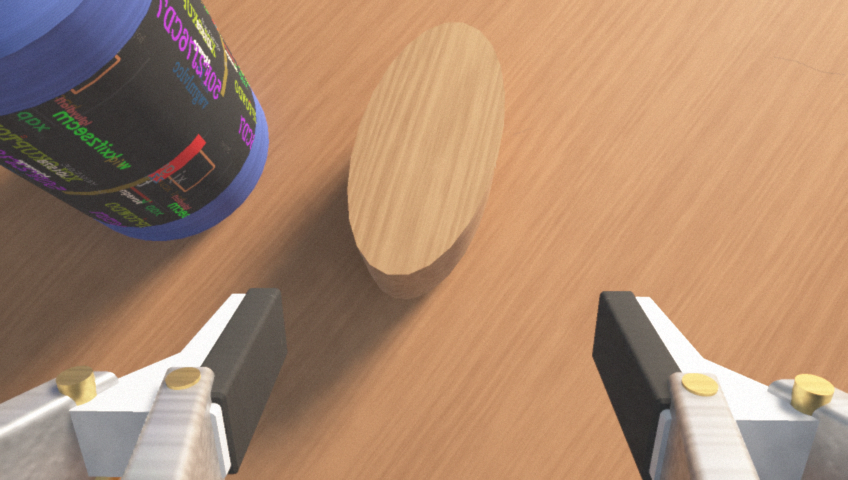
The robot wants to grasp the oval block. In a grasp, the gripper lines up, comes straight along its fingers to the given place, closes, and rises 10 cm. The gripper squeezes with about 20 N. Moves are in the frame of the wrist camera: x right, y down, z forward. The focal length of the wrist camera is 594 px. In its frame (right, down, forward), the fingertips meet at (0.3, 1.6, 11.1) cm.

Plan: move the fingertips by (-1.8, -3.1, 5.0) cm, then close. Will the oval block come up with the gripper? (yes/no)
no

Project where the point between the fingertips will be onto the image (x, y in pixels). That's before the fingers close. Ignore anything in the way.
(368, 181)

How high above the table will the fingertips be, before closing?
3.6 cm

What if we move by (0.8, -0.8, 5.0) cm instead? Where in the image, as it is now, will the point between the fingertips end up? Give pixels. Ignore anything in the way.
(462, 269)

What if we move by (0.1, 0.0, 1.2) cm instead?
(440, 315)

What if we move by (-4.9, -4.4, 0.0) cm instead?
(176, 90)

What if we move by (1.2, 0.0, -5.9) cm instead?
(590, 417)

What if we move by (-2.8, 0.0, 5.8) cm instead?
(335, 294)

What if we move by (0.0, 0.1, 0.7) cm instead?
(438, 324)

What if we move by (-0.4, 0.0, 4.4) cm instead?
(418, 299)

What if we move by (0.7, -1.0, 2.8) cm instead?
(463, 263)
